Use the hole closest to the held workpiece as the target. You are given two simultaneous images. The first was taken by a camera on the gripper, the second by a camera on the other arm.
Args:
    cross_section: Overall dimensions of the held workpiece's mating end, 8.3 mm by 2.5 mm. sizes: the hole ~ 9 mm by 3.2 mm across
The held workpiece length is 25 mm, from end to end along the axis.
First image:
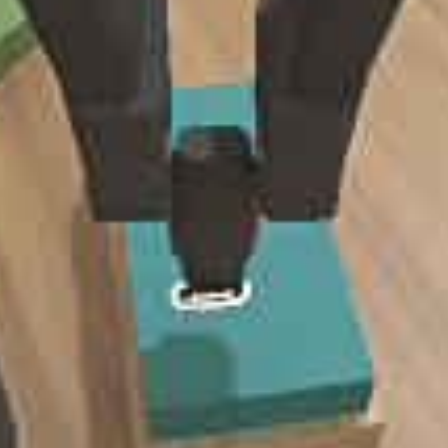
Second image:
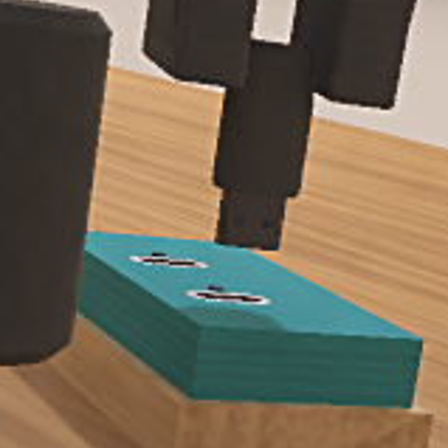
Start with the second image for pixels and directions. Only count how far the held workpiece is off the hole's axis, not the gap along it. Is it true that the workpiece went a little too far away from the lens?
No
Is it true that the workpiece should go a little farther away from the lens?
Yes
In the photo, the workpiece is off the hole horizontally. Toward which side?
The right side
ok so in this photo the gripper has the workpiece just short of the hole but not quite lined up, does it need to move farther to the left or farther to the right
farther to the left
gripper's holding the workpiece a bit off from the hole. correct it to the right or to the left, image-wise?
to the left
